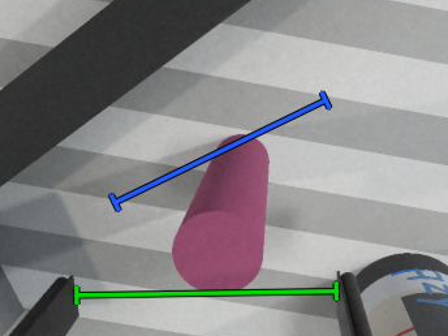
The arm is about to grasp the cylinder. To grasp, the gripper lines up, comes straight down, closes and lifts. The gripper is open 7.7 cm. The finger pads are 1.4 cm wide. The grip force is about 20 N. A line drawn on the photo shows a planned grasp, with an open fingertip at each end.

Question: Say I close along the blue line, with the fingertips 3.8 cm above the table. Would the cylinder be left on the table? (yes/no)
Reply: yes
